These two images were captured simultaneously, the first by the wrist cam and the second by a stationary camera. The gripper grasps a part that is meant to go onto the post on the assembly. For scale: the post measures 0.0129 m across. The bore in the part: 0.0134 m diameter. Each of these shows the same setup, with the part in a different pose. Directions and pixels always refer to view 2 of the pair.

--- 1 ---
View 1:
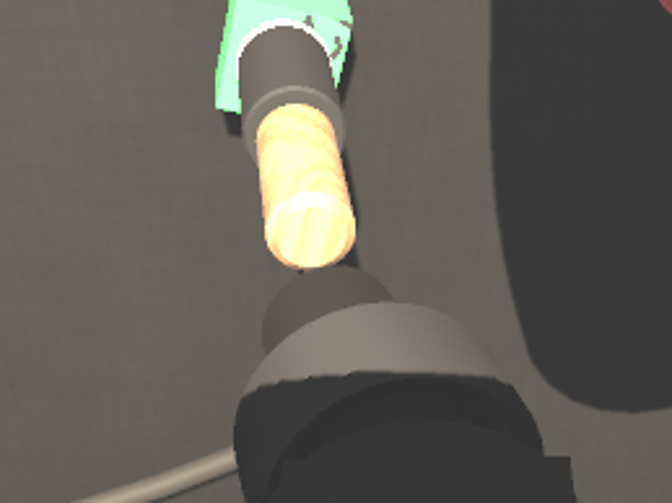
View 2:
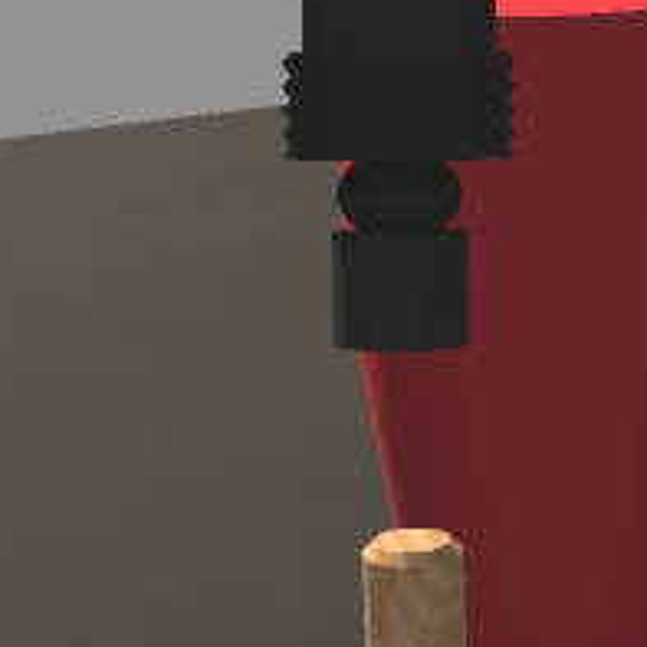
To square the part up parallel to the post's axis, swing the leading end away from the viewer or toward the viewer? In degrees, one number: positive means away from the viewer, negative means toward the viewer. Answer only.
9
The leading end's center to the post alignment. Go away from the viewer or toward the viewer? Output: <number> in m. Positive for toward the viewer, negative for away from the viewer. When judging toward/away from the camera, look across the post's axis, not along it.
0.0017
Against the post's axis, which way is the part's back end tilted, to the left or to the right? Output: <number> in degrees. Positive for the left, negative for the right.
-2
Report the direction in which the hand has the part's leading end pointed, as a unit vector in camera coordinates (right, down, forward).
[0.01, 1.00, 0.05]

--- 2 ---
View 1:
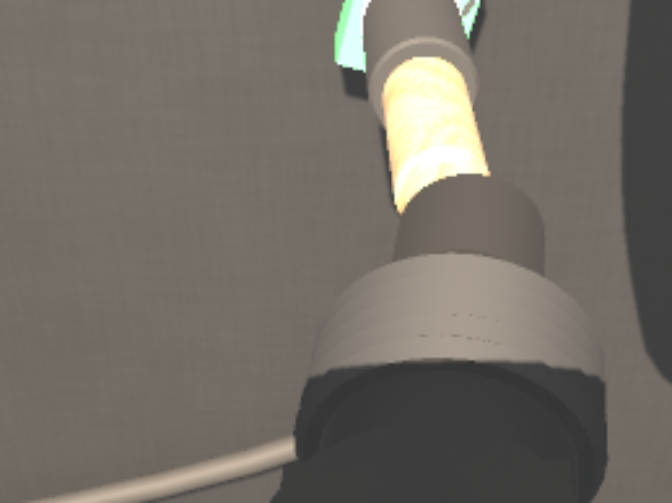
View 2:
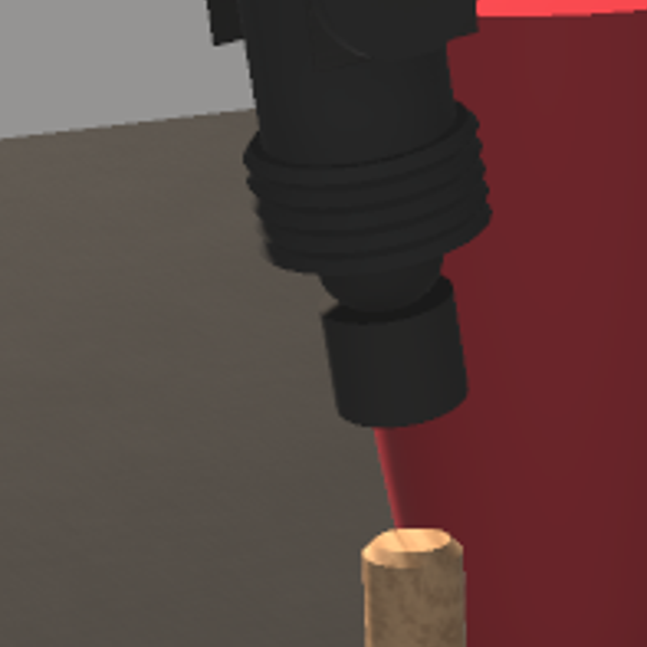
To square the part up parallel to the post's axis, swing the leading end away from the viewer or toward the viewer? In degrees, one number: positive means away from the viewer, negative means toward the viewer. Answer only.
-8
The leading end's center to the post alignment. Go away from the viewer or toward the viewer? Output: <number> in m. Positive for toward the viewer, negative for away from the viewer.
0.0046
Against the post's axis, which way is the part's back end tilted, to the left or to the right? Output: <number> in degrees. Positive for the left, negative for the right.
7
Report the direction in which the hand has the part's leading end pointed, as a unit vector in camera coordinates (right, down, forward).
[0.15, 0.92, 0.35]
